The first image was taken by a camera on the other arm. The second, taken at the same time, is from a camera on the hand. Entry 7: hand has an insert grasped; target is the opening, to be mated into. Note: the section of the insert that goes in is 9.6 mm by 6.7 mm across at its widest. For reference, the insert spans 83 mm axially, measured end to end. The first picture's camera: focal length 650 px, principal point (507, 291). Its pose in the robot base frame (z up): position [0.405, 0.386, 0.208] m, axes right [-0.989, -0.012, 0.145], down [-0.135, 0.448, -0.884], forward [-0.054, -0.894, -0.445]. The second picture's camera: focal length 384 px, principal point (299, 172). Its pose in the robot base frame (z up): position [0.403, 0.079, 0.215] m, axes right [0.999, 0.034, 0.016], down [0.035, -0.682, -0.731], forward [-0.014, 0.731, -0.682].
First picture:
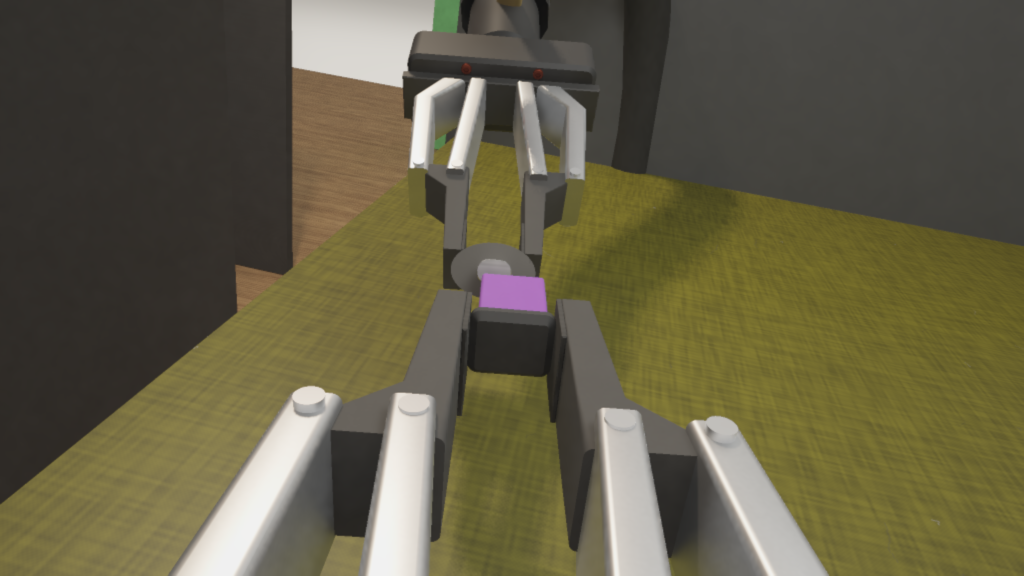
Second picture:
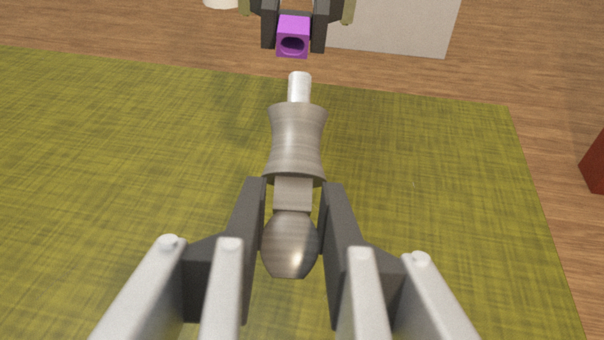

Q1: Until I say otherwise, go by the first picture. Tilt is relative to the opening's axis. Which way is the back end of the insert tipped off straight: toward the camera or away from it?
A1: The back end is tipped away from the camera.
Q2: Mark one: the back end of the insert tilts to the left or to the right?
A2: left
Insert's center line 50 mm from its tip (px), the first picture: (492, 270)
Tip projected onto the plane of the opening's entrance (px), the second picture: (301, 52)
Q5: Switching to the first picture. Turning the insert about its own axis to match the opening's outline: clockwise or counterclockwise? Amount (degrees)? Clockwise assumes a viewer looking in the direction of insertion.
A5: 0 degrees
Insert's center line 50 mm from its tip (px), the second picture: (293, 186)
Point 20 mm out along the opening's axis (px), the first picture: (511, 266)
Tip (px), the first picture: (494, 272)
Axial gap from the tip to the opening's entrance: 21.2 mm
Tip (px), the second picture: (300, 76)
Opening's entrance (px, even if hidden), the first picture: (511, 298)
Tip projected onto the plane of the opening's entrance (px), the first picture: (491, 306)
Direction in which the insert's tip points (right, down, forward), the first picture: [0.03, 0.04, -1.00]
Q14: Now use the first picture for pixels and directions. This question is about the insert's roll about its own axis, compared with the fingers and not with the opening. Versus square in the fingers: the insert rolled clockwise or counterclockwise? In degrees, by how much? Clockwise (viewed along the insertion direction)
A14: Counterclockwise, 1 degree
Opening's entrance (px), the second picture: (292, 46)
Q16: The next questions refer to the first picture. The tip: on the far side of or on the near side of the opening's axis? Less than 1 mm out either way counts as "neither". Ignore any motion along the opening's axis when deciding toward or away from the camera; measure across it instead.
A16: Far side
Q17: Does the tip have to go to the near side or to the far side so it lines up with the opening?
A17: Near side
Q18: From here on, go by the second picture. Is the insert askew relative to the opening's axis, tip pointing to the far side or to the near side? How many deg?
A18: Near side, 23 degrees
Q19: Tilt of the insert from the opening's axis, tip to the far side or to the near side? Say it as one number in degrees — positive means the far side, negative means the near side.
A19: -23
